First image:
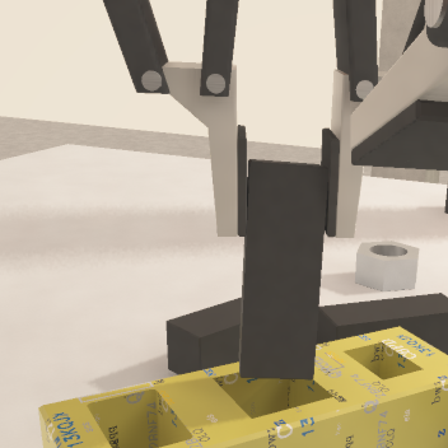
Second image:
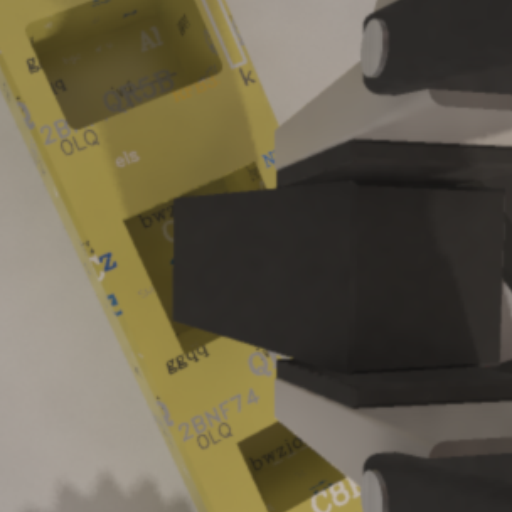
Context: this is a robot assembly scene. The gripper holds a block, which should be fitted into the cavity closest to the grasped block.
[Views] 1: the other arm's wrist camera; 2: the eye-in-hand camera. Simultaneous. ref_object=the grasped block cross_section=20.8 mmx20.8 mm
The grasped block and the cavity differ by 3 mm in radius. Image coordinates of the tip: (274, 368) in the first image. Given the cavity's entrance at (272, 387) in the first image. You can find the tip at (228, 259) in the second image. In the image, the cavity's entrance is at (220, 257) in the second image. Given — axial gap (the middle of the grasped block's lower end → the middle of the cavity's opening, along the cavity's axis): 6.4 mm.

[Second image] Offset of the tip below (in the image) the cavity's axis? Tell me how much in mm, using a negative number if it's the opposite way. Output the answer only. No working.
1
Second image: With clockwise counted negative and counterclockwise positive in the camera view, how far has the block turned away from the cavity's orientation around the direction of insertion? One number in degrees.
-25°
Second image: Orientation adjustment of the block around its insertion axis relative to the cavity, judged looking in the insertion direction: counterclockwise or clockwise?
counterclockwise
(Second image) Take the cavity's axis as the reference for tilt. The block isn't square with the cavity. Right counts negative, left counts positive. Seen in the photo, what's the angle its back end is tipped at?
-9°
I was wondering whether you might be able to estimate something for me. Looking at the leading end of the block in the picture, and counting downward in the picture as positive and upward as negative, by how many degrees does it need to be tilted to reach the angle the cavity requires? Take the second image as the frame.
+3°
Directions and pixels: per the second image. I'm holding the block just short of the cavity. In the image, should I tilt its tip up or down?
Down
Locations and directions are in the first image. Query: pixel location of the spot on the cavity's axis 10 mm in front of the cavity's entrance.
(272, 357)
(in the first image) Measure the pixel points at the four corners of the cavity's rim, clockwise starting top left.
(212, 378), (290, 360), (334, 396), (251, 418)
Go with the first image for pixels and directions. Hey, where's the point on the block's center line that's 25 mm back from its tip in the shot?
(279, 284)
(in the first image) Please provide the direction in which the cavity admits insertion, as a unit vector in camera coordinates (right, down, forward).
[-0.05, 0.92, 0.38]
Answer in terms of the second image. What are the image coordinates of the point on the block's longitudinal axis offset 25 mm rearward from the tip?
(292, 265)
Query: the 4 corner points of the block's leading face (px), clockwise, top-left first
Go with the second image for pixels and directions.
(175, 201), (279, 205), (277, 314), (174, 316)
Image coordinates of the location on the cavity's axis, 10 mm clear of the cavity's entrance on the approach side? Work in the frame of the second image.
(233, 255)
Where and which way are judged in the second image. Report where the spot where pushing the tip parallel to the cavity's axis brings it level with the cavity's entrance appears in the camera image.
(220, 260)
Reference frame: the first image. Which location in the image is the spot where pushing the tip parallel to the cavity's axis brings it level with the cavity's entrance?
(274, 387)
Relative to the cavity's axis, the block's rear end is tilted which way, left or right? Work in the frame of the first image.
right
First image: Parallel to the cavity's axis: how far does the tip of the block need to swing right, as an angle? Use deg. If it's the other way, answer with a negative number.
2
